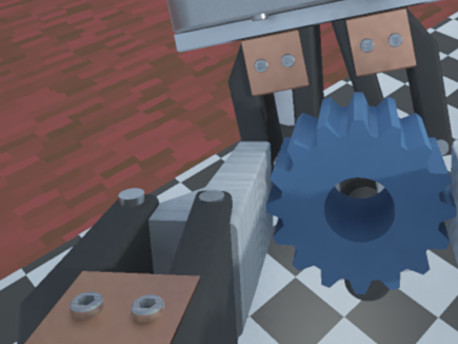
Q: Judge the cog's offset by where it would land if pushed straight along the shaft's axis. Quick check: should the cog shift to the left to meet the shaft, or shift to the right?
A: It should shift to the right.
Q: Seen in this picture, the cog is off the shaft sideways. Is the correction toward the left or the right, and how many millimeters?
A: Toward the right, 2 mm
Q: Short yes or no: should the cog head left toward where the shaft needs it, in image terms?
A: No
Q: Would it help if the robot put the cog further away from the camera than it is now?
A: Yes
